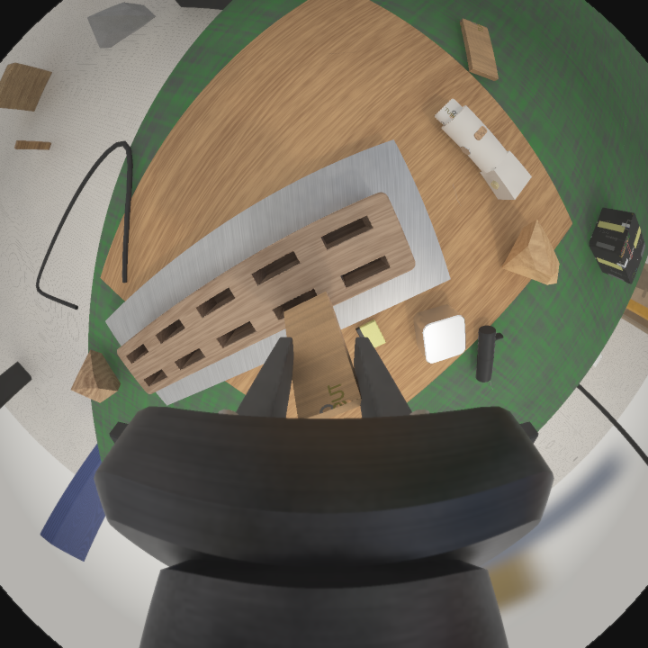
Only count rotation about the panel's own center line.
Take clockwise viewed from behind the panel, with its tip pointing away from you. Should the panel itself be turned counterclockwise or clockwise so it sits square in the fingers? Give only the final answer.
clockwise
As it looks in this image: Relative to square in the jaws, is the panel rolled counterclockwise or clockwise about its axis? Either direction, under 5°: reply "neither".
counterclockwise
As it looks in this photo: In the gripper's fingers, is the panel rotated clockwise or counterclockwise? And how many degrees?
counterclockwise, 24.5°
